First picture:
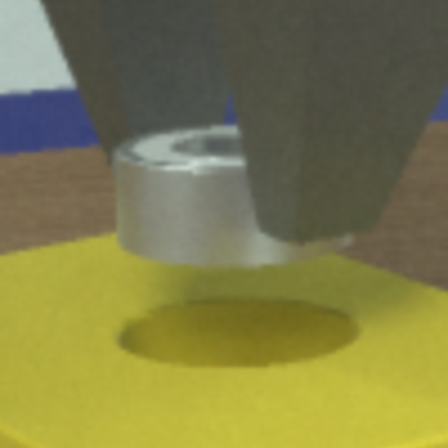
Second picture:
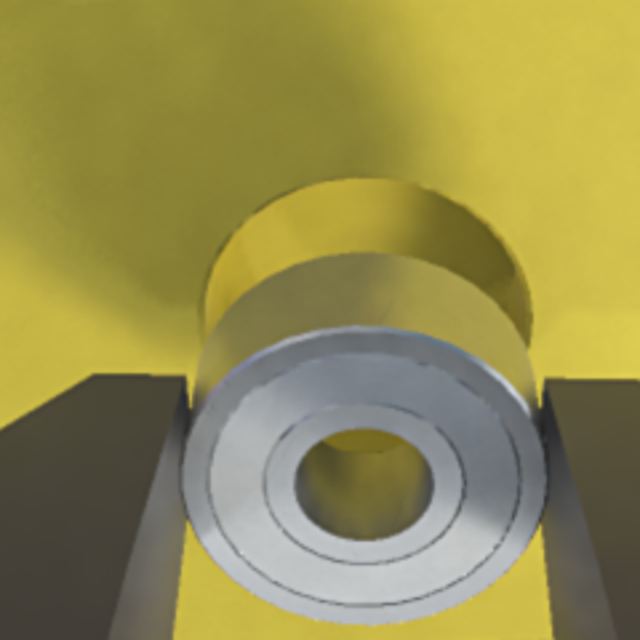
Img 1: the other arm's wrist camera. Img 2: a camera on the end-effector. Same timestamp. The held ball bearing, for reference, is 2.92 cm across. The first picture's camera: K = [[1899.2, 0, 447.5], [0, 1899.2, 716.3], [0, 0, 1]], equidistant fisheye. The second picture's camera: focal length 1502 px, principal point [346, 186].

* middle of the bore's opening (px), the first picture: [236, 330]
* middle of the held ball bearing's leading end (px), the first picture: [235, 236]
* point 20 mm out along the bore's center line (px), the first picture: [234, 175]
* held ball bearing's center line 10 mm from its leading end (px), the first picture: [234, 158]
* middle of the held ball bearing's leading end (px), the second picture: [364, 401]
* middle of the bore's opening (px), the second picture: [365, 324]
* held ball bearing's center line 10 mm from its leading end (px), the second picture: [364, 473]
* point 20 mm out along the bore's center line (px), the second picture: [363, 457]
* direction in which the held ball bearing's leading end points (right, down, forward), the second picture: [0.02, -0.45, 0.89]
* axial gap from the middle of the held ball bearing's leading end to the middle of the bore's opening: 12.1 mm
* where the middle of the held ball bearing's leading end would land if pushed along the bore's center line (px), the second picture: [365, 324]
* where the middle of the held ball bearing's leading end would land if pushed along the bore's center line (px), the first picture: [236, 330]

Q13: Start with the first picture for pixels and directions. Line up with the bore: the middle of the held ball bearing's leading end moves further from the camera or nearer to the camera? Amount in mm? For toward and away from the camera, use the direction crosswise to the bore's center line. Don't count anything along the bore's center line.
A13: 0.0 mm

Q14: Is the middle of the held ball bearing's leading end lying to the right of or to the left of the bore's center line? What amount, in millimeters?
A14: 0.0 mm

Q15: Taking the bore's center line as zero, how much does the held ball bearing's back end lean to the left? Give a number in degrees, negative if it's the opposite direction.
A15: 0

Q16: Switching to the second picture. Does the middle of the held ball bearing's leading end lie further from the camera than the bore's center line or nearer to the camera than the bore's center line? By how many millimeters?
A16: 0.0 mm
